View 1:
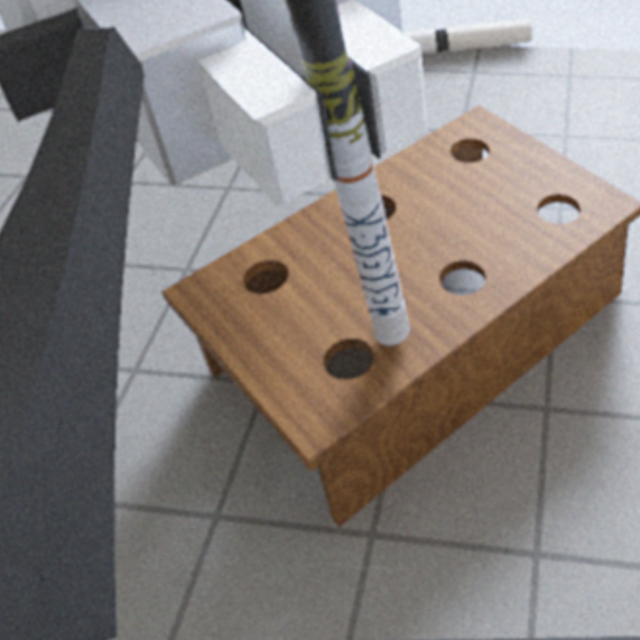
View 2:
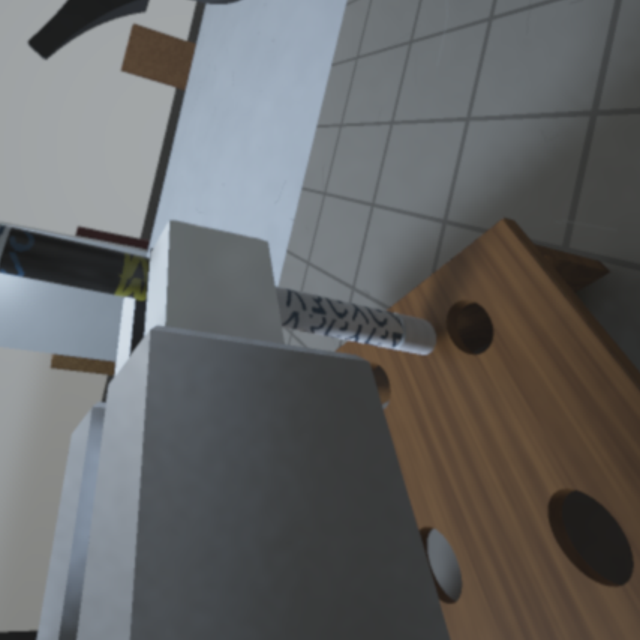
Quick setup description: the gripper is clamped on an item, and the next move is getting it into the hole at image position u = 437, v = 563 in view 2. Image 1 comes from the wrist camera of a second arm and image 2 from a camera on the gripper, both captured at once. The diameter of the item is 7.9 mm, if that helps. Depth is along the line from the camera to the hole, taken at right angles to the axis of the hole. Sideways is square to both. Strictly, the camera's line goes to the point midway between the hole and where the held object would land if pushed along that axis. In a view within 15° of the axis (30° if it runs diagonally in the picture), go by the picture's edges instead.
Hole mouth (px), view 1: [375, 208]
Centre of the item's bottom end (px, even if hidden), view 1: [392, 332]
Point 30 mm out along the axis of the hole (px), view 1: [361, 118]
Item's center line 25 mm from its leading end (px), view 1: [374, 258]
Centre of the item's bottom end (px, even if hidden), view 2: [424, 336]
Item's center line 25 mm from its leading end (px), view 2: [341, 319]
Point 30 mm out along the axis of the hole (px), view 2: [312, 562]
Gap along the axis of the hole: 0.17 cm
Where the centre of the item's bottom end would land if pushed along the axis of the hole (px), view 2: [430, 337]
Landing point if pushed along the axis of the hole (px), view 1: [393, 337]
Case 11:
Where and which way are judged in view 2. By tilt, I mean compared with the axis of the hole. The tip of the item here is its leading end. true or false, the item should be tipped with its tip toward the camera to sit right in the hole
true
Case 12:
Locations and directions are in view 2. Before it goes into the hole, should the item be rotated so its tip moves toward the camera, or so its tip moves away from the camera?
It should be rotated so its tip moves toward the camera.
